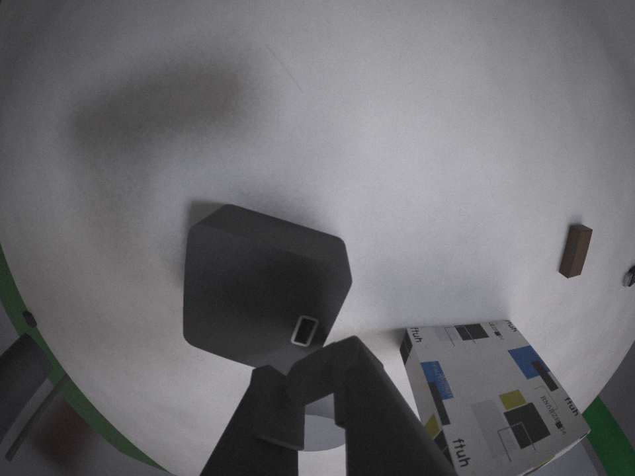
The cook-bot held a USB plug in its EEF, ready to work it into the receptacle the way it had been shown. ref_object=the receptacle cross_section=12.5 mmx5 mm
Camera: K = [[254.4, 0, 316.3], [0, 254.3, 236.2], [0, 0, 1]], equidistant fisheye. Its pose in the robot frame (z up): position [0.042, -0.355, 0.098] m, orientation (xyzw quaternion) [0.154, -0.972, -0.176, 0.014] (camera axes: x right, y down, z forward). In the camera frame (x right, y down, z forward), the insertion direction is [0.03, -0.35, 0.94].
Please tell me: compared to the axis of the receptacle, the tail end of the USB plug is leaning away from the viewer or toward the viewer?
Toward
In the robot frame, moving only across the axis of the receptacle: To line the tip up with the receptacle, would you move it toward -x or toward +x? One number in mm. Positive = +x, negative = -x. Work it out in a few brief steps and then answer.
Move to the right ≈ -7.5 mm, along [-0.96, -0.26, 0.00]
Move away from the viewer ≈ -7.4 mm, along [-0.26, 0.96, 0.00]
x: -7.5 × -0.96 + -7.4 × -0.26 = 9.1 mm
Final answer: 9.1
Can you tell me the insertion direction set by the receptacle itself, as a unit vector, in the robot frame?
[0.00, 0.00, -1.00]
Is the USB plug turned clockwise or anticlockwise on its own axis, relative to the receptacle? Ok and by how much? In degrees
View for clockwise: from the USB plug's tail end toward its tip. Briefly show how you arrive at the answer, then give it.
Across its tip, its midline runs from (309, 360) to (338, 345)
Matched to the receptacle, that would run from (318, 366) to (329, 338)
So it's rolled about 40° clockwise
Final answer: 40° clockwise
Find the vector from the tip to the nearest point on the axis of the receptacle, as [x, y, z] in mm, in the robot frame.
[9.2, -5.2, 0.0]
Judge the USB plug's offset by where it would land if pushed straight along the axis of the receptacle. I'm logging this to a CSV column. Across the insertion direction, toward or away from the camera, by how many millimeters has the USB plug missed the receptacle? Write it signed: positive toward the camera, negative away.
-7.4
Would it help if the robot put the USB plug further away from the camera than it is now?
No
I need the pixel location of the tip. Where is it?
(323, 353)
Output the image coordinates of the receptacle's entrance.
(304, 331)
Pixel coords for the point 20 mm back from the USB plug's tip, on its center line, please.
(318, 371)
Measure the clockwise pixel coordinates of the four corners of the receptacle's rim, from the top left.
(302, 317), (316, 321), (306, 344), (293, 341)
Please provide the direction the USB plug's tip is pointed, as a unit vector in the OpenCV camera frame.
[0.10, 0.16, 0.98]
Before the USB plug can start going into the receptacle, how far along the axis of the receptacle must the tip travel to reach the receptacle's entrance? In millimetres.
3.4 mm
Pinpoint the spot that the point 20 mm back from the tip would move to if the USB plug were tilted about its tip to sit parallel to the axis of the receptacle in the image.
(323, 397)
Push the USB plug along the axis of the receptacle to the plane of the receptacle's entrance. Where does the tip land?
(323, 346)
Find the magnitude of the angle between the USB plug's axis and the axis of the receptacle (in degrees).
30
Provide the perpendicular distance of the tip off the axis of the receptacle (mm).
10.5
